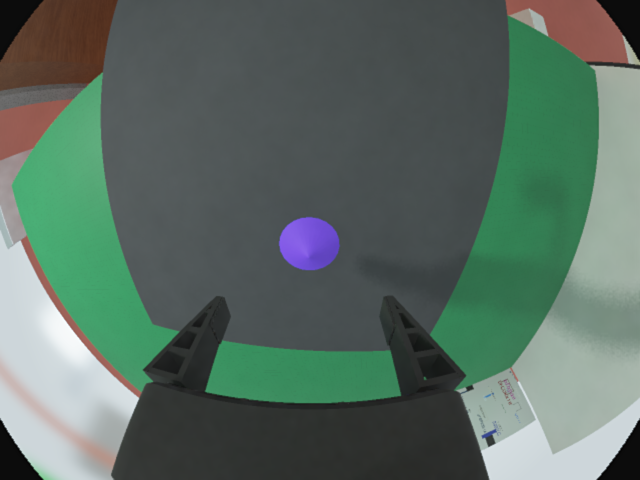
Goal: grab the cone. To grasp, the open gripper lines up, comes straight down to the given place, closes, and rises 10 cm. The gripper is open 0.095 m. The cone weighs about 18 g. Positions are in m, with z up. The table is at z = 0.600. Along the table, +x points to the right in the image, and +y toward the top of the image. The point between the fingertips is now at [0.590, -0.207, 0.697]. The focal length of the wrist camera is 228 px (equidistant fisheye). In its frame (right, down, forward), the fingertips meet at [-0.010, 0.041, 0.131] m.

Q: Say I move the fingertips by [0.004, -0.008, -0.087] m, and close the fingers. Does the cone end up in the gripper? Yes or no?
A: No
